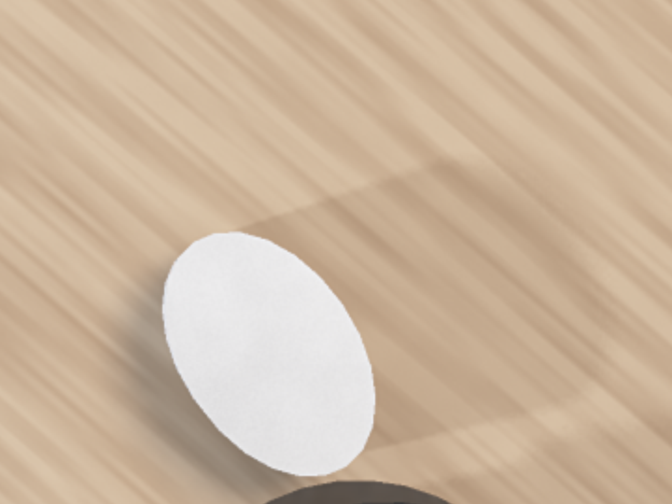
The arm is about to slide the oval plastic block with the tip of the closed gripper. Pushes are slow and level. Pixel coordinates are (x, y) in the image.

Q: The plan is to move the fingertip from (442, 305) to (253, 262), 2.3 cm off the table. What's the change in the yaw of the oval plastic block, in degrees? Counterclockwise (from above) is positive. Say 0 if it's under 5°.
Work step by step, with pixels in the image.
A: In the image, it goes mostly left.
The center of mass is at (265, 352).
The push's line passes above the center of mass.
Pushing left, above the center of mass, turns it counterclockwise.
Answer: 36
